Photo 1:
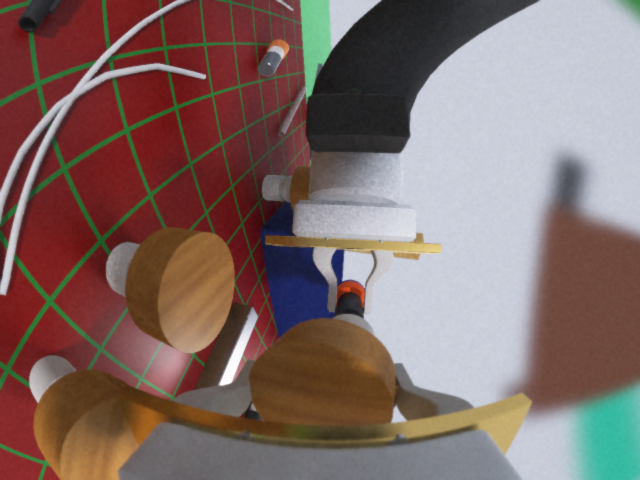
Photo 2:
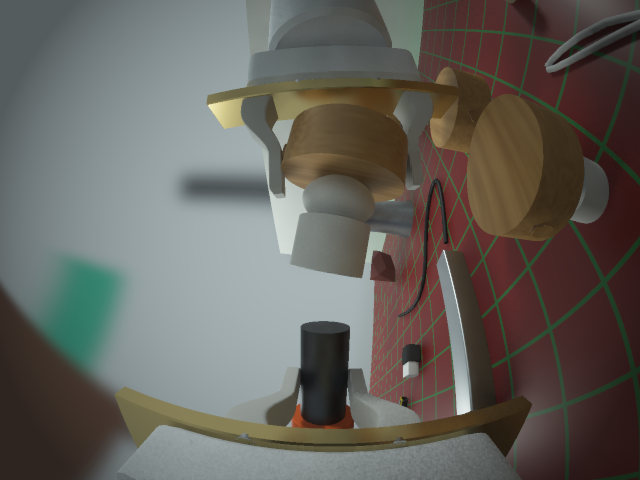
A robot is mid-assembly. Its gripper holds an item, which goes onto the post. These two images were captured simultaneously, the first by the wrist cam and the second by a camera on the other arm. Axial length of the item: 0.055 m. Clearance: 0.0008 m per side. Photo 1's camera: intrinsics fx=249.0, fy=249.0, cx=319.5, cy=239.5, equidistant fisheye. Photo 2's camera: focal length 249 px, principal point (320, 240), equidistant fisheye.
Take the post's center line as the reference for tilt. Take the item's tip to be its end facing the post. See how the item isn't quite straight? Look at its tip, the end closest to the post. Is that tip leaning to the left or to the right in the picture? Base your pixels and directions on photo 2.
Left
